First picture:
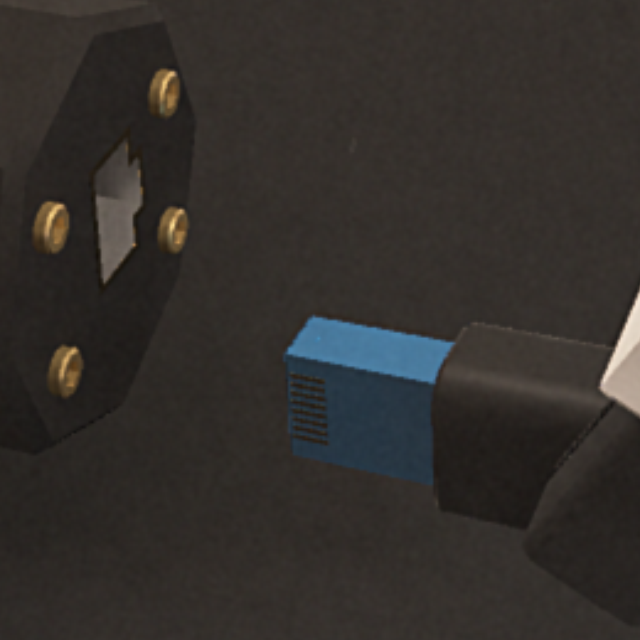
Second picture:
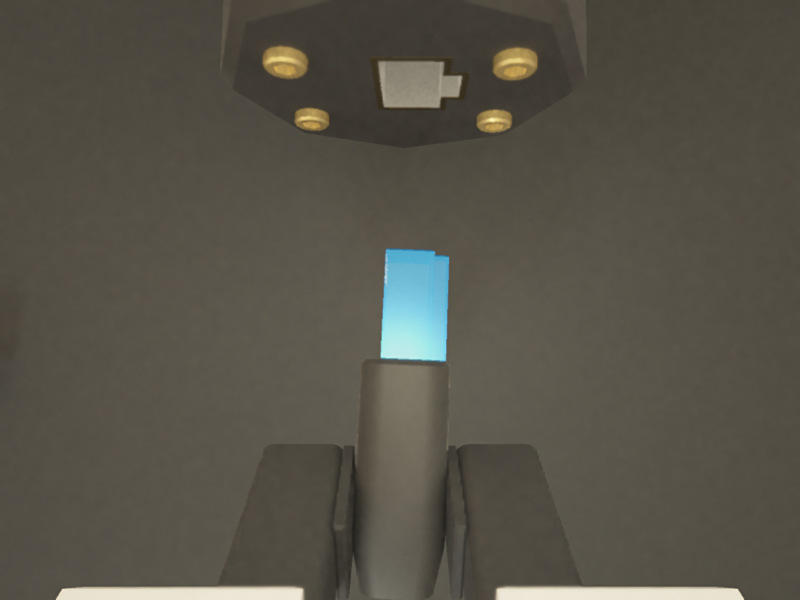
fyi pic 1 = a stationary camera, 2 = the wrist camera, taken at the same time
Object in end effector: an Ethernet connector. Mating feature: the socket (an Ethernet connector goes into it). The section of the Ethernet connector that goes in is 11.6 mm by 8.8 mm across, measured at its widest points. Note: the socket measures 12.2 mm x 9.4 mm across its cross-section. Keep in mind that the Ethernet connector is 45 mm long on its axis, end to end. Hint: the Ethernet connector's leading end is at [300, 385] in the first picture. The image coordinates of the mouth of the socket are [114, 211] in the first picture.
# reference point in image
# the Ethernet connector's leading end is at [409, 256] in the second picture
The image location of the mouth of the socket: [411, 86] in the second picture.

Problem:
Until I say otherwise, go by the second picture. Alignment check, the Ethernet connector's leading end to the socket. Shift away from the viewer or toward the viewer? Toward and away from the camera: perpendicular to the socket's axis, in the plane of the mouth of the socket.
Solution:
toward

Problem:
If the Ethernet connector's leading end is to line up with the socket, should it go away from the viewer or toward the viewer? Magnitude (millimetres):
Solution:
toward, 15.8 mm

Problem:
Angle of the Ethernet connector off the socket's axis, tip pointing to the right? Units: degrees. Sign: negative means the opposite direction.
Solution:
+1

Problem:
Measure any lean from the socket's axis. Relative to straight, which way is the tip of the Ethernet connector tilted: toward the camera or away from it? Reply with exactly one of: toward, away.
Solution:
away
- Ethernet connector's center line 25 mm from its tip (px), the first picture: [560, 438]
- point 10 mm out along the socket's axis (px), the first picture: [212, 230]
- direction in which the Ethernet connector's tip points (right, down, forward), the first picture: [-0.88, -0.15, 0.46]
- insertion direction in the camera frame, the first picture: [-0.89, -0.18, 0.42]
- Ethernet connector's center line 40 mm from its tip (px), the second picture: [397, 543]
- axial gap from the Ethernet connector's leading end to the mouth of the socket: 18.3 mm
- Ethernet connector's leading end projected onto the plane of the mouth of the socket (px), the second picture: [411, 133]
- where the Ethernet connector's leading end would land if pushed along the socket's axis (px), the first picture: [125, 345]

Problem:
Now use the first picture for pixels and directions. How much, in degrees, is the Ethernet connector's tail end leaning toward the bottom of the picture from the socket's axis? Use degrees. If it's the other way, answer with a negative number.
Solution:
-1
